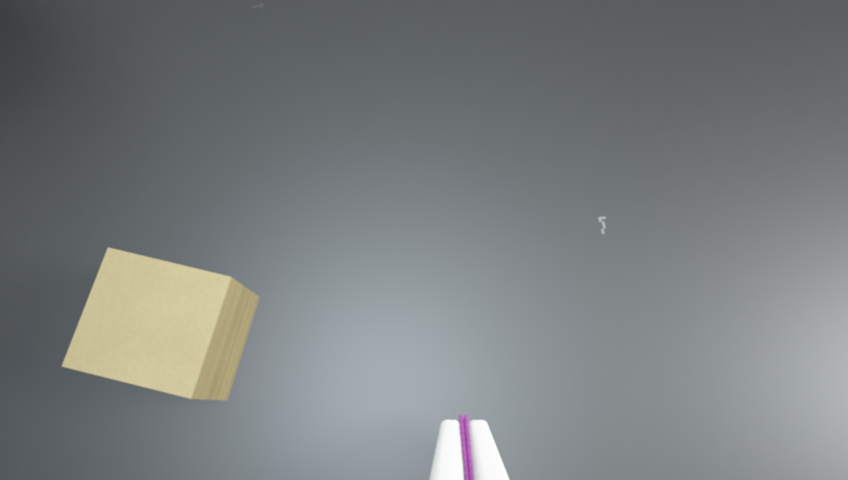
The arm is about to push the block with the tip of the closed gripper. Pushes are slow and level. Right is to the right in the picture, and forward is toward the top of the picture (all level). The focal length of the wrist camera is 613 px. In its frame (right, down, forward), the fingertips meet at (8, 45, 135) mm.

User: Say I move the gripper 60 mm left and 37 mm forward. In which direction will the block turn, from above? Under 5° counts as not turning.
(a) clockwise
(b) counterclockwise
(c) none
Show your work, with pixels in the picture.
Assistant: The push goes from (461, 444) to (206, 278).
In the picture, it goes mostly left.
The center of mass is at (170, 328). Projected to the push's height, it's at (180, 331).
The push's line passes above the center of mass.
Pushing left, above the center of mass, turns it counterclockwise.
Answer: b
